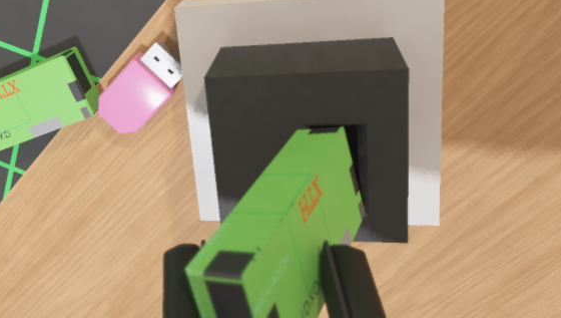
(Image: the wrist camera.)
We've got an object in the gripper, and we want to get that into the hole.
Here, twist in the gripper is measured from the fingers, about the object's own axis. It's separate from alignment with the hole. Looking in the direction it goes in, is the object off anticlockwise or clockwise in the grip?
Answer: anticlockwise
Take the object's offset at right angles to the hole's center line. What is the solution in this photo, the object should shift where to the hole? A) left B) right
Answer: B
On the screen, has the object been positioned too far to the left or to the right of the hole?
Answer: It has been positioned too far to the left.
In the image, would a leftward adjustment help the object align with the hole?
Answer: No
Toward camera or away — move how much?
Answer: 4.0 mm away from the camera.
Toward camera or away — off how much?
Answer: 4.0 mm toward the camera.
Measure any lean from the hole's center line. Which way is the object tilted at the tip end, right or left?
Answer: Right
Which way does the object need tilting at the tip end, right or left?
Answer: Left
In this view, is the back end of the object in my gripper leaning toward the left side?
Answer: Yes
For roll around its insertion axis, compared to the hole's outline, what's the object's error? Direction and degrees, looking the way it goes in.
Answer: Counterclockwise 11°
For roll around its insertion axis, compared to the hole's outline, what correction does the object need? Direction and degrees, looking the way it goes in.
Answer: Clockwise 11°
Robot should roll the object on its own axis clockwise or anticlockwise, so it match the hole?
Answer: clockwise
